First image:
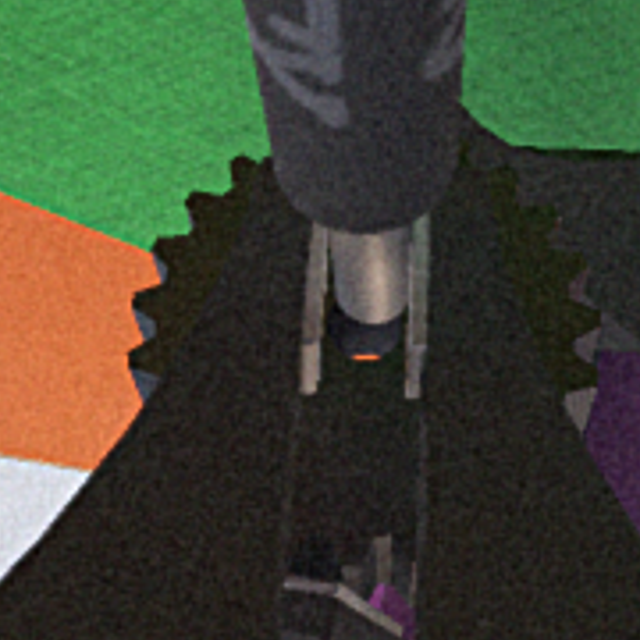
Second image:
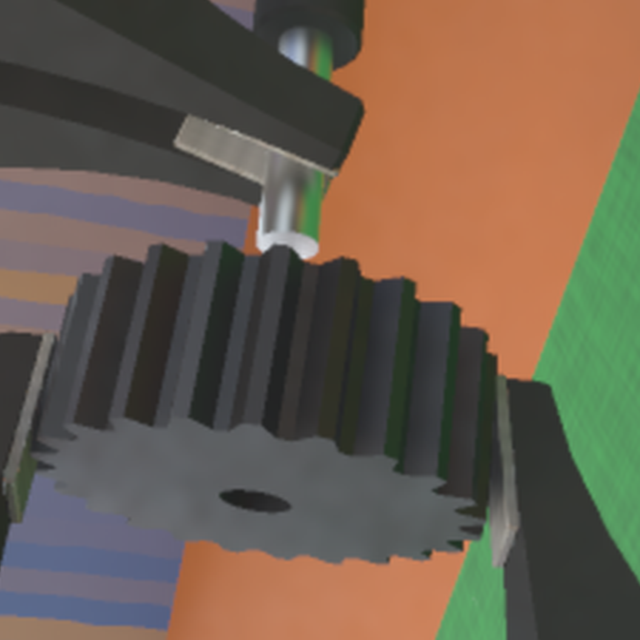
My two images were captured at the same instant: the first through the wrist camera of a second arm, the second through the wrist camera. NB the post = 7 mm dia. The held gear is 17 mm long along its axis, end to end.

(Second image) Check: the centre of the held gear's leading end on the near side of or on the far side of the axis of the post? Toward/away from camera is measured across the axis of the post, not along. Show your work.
The second image: leading end at [280, 345], post at [287, 246]
The first image: leading end at [364, 323], post at [373, 286]
Let g be the gap along the axis, d the offset away from the second image's camera, and s the offset to the right in the second image
s ≈ 0.3 mm
In the second image it looks 10.8 mm out along the axis: 0.89 g + 0.46 d = 10.8
In the first image it looks -1.1 mm across the axis (right is positive): -0.96 d + 0.28 s = -1.1
Solving: g = 11.5 mm, d = 1.2 mm
Answer: far side
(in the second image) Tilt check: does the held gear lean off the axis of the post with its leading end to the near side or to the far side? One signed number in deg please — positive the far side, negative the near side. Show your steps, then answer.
Leading end at [280, 345]
10 mm back along its center line: [266, 432]
If it were straight, that would be at [272, 433]
The difference has a component of 0.2 px to the near side
At about 3.05 px/mm, that's 0.2 / 3.05 = 0.1 mm
Its tail end leans asin(0.1 / 10) = 1° that way, so its leading end points to the far side
Answer: 1
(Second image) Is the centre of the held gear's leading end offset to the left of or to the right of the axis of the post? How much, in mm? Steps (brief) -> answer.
Leading end at [280, 345], post at [287, 246]
Gap along the axis ≈ 11.6 mm
Pushed straight on, it lands at [289, 251]
Its miss has a component of 2.3 px right
Scale that way ≈ 8.83 px/mm
Offset = 2.3 / 8.83 = 0.3 mm
Answer: 0.3 mm right
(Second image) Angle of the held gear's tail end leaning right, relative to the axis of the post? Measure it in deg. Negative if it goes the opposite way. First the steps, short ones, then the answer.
Leading end at [280, 345]
10 mm back along its center line: [266, 432]
If it were straight, that would be at [272, 433]
The difference has a component of 6.3 px left
At about 9.52 px/mm, that's 6.3 / 9.52 = 0.7 mm
Its tail end leans asin(0.7 / 10) = 4° that way, so its leading end points right
Answer: -4
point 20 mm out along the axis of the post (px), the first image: [378, 355]
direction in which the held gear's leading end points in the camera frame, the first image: [0.00, -0.56, -0.83]
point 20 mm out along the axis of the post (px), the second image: [272, 414]
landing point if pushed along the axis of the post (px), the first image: [361, 281]
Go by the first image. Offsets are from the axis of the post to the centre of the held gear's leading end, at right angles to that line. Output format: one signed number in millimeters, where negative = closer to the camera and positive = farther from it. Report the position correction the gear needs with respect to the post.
-0.6
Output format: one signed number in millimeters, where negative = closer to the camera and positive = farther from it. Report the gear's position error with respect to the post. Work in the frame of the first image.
0.6
